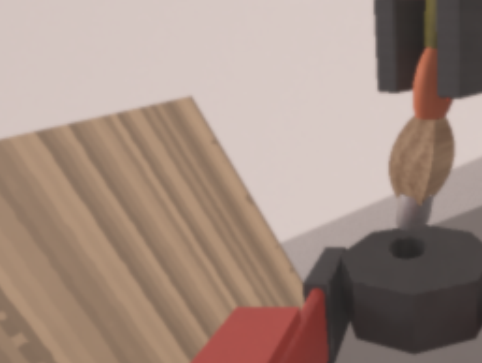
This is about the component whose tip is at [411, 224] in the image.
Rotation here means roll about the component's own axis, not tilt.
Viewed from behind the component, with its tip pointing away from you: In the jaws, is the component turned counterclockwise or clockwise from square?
Counterclockwise

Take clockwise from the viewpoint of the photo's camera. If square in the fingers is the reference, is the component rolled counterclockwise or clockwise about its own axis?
Counterclockwise

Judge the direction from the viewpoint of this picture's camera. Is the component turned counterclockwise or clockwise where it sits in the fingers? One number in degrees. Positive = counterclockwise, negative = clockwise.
9.8

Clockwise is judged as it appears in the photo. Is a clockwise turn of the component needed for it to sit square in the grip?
Yes
